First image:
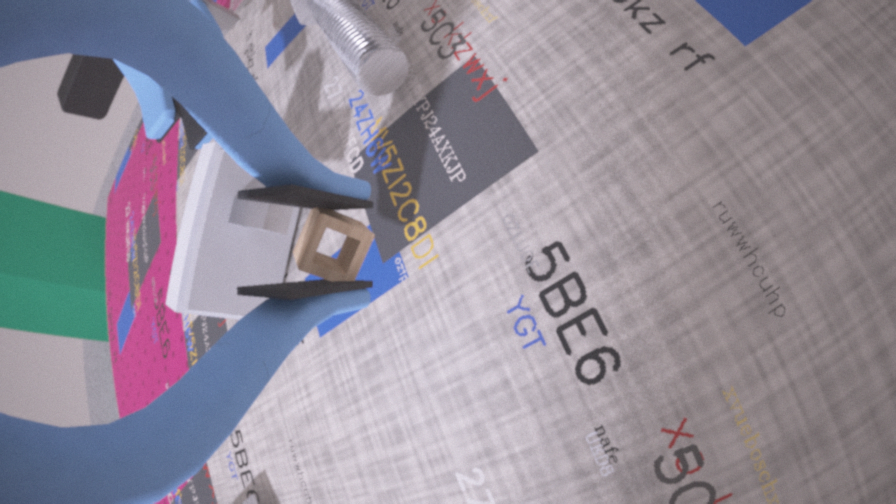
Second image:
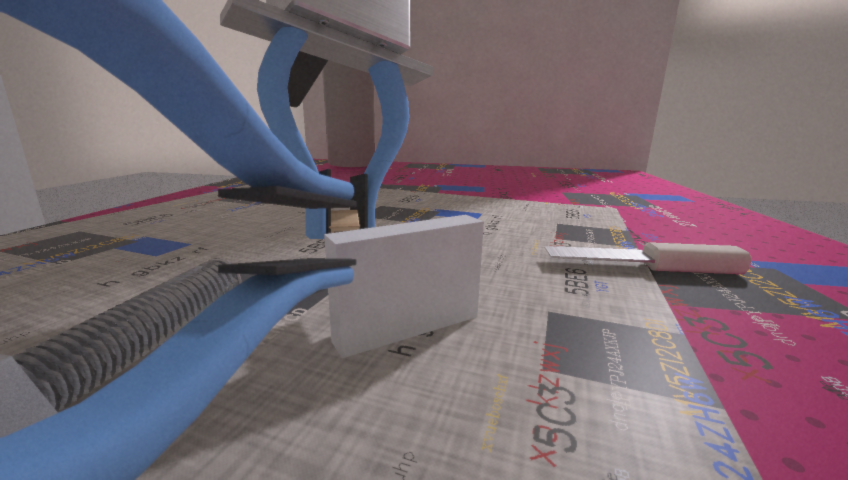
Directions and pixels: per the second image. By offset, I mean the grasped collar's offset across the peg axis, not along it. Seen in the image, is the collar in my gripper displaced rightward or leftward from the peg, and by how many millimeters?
Rightward, 3.1 mm
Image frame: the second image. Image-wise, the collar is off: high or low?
Low
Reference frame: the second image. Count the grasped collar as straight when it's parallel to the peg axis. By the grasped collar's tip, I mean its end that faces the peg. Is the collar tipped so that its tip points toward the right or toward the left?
Its tip points toward the left.
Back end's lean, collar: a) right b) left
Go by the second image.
a
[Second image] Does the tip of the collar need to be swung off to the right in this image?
Yes.
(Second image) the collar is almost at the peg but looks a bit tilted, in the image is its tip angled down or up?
its tip is angled down.
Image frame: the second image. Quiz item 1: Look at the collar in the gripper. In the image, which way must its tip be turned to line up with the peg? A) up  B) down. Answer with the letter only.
A
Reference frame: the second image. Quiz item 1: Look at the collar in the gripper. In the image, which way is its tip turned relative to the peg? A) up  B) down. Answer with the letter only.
B
